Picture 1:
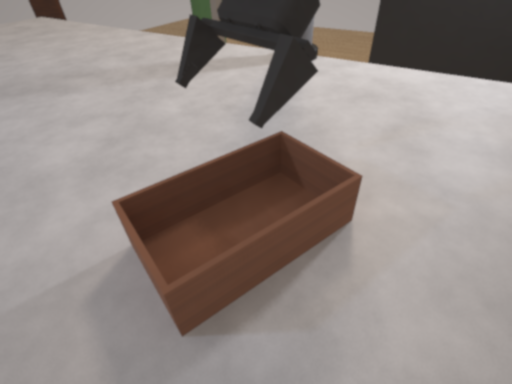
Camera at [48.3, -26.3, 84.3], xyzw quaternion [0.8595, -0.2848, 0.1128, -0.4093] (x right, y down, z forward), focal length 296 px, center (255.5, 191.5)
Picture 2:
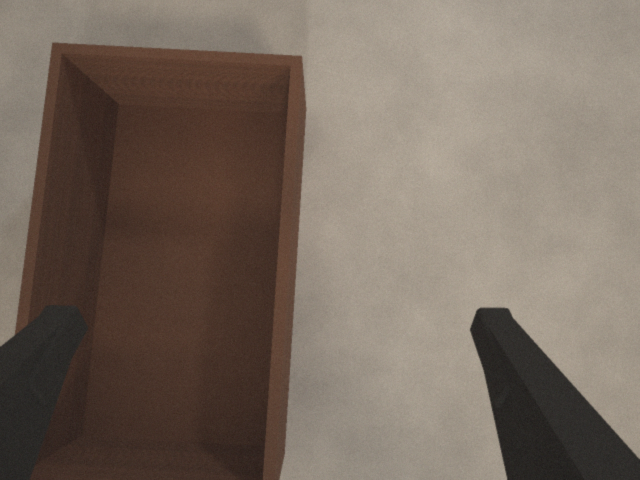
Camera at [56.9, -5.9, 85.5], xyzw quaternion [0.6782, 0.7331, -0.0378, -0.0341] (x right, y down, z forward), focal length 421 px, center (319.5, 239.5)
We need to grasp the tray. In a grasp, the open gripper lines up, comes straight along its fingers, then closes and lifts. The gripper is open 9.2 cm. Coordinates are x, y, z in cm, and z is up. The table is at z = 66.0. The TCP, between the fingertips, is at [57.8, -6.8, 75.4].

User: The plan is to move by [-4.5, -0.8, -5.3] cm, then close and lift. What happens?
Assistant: It's held firmly, and lifts cleanly.
